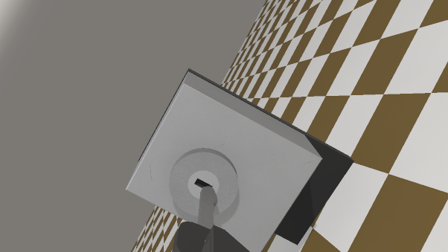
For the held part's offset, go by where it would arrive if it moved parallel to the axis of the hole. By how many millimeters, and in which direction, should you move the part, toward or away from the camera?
1.1 mm toward the camera
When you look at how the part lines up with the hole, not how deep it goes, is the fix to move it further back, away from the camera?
No
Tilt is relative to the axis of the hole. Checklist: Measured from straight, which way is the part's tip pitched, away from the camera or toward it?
The tip is pitched 2° toward the camera.
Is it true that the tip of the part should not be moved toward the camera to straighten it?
Yes
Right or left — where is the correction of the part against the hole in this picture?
Left
